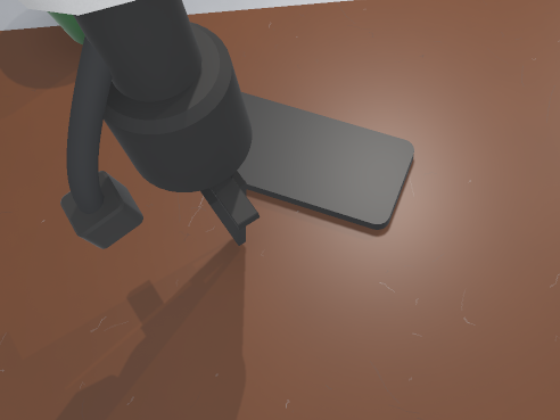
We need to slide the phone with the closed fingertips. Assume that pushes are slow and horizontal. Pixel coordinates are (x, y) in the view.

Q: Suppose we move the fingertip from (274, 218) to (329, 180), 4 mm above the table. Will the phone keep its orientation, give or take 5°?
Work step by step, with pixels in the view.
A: In the view, it goes mostly right.
The center of mass is at (304, 157).
The push's line passes below the center of mass.
Pushing right, below the center of mass, turns it counterclockwise.
Answer: No.
